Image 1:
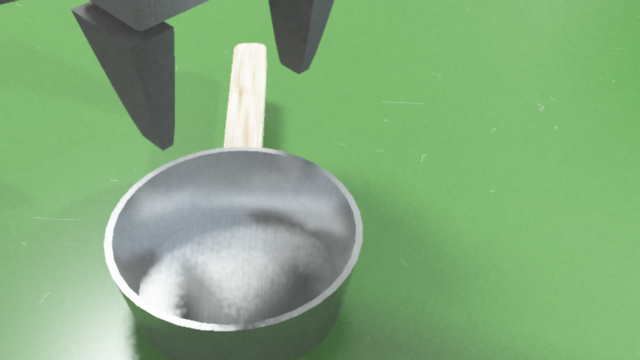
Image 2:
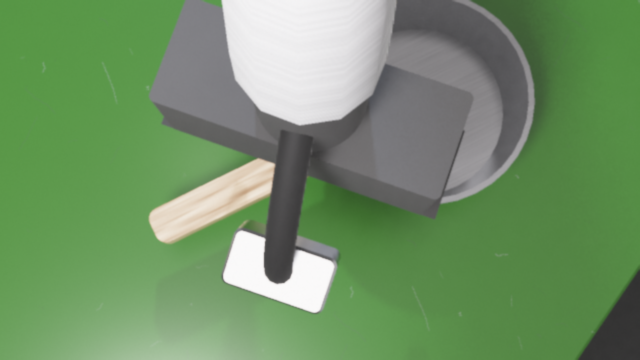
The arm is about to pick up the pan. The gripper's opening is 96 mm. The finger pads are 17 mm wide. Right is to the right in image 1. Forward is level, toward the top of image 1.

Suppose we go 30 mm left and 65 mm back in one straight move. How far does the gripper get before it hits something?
All the way
